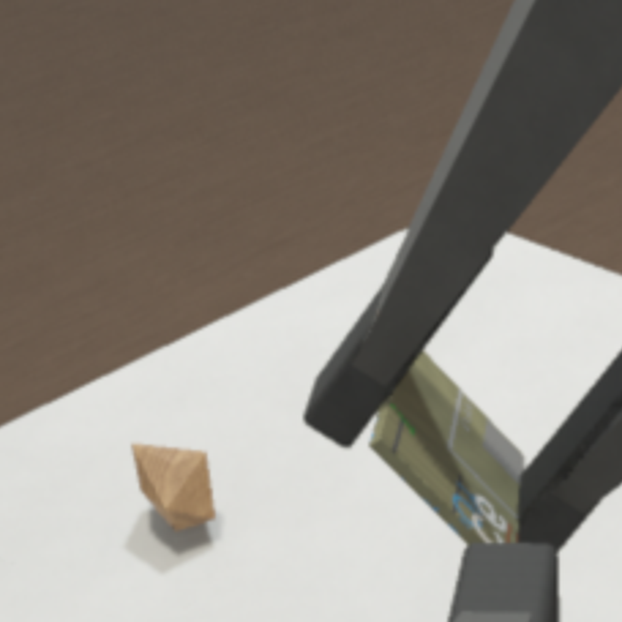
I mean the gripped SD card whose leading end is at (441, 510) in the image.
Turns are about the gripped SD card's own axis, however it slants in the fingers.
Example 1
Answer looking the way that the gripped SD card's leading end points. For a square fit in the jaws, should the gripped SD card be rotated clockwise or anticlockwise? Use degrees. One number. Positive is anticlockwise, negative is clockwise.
-13.5
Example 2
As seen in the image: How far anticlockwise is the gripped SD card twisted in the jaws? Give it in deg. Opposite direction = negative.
-13.5
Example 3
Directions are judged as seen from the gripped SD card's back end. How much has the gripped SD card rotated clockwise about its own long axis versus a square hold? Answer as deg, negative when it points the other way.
-13.5
